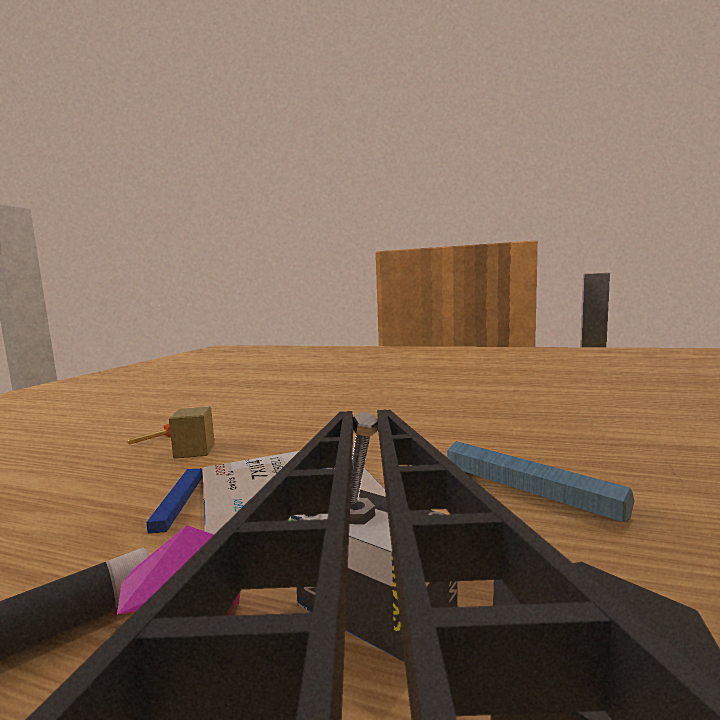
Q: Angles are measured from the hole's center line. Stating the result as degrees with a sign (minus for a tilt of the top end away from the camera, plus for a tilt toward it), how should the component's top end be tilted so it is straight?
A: -18.1°
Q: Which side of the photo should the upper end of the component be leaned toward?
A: The left.
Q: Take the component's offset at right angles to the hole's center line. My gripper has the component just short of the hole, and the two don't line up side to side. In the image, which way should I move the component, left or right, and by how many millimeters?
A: Right, 2 mm
